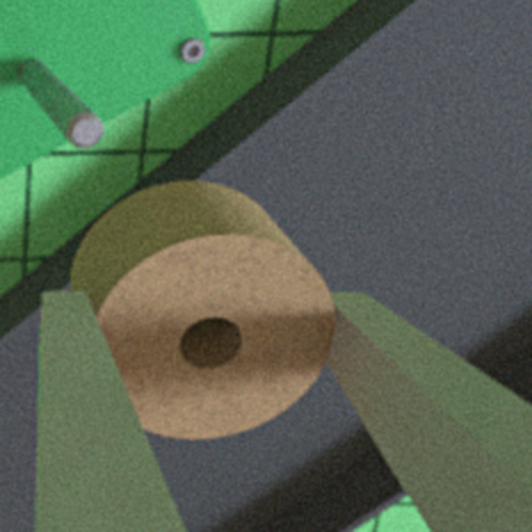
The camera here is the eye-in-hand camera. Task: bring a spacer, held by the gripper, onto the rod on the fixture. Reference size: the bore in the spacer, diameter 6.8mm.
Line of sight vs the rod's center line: 20 degrees
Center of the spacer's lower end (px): [175, 278]
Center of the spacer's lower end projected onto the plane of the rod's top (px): [97, 181]
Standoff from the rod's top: 40 mm

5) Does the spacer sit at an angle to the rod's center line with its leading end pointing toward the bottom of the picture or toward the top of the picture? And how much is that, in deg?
Up, 4 degrees

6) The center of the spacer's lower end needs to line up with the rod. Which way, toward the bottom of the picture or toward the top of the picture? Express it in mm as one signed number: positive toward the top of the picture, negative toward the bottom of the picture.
8

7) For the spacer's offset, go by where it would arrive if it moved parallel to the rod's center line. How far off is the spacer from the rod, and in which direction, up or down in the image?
8 mm down
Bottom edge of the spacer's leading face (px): [161, 365]
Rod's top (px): [86, 132]

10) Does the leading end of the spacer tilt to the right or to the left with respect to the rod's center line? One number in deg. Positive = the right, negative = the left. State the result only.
4
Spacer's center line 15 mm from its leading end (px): [210, 342]
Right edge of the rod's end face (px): [99, 132]
